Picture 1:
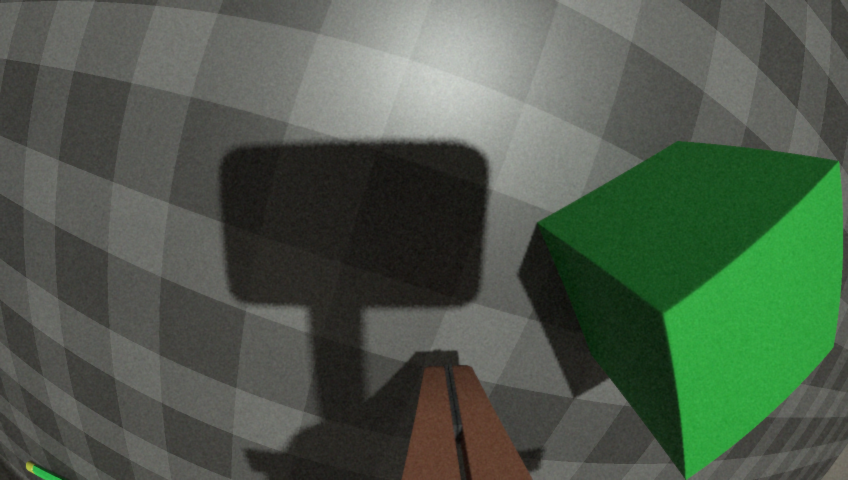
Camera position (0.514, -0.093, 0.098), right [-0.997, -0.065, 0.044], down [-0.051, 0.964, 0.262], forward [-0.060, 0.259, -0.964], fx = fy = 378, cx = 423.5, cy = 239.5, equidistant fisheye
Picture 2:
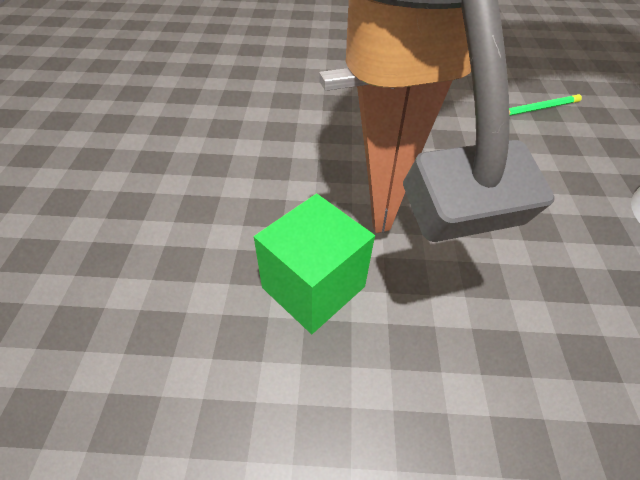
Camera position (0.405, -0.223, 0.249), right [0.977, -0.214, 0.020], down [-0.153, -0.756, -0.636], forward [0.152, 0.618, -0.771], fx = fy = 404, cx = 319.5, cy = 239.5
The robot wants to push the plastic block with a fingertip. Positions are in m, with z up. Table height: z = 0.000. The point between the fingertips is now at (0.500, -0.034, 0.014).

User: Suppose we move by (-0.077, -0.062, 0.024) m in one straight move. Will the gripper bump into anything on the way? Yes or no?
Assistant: Yes

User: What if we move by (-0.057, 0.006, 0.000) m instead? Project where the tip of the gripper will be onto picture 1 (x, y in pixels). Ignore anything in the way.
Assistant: (622, 381)
